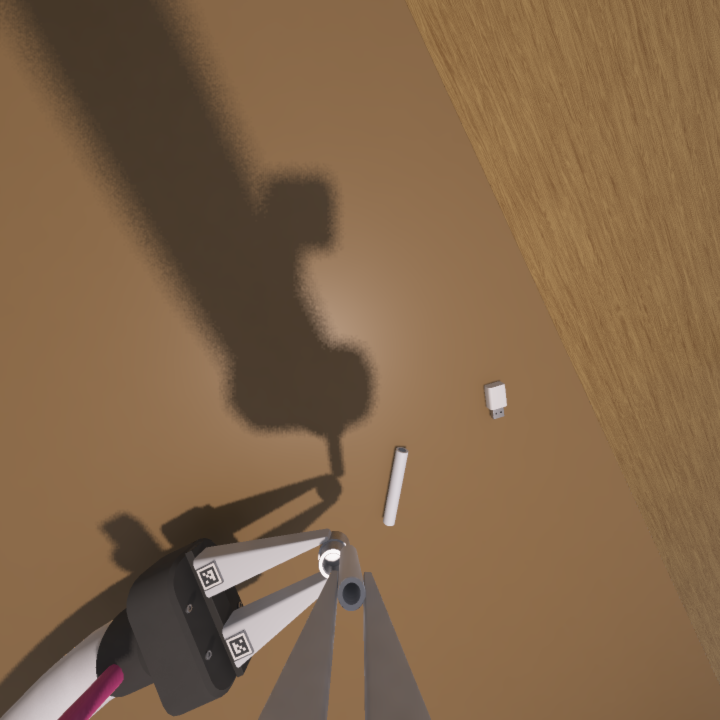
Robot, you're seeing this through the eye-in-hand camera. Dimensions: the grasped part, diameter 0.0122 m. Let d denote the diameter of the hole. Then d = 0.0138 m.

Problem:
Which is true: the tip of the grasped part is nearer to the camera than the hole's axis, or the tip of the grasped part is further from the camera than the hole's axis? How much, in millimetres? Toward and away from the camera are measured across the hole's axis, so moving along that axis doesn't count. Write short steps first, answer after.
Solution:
Leading end at [348, 554], hole at [332, 564]
Gap along the axis ≈ 3.2 mm
Pushed straight in, it lands at [348, 552]
Its miss has a component of 13.2 px nearer to the camera
Scale that way ≈ 1.51 px/mm
Offset = 13.2 / 1.51 = 8.7 mm
=> Nearer, 8.7 mm
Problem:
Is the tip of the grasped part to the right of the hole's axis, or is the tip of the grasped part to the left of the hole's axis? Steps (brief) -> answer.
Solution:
Leading end at [348, 554], hole at [332, 564]
Gap along the axis ≈ 3.2 mm
Pushed straight in, it lands at [348, 552]
Its miss has a component of 14.7 px to the right
Scale that way ≈ 1.41 px/mm
Offset = 14.7 / 1.41 = 10.4 mm
=> Right
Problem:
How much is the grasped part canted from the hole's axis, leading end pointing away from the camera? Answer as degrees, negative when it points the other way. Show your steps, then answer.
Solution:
Leading end at [348, 554]
50 mm back along its center line: [350, 573]
If it were straight, that would be at [346, 608]
The difference has a component of 31.4 px nearer to the camera
At about 2.04 px/mm, that's 31.4 / 2.04 = 15.4 mm
Its back end leans asin(15.4 / 50) = 18° that way, so its leading end points further from the camera
=> 18
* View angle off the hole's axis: 29°
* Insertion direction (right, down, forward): [-0.02, 0.11, 0.99]
